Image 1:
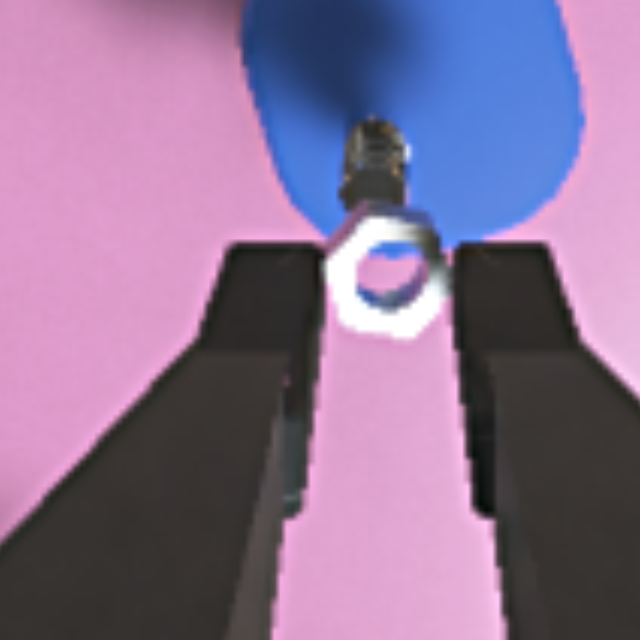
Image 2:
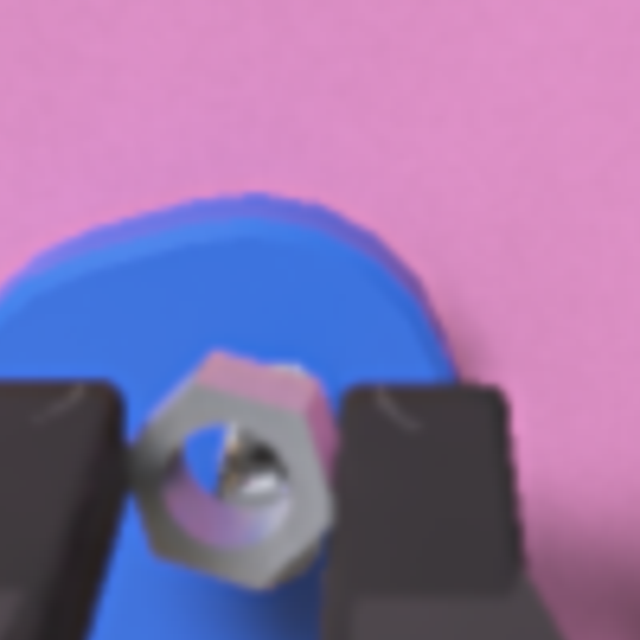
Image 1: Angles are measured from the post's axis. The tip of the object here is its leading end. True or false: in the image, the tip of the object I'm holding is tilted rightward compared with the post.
False
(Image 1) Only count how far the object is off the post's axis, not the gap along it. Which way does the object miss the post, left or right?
right
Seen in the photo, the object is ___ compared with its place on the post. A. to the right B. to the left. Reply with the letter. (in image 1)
A
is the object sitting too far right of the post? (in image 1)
yes
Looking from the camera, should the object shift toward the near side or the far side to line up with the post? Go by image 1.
Near side
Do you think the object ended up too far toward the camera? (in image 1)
No
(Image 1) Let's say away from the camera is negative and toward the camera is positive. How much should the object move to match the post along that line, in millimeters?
+5.1 mm
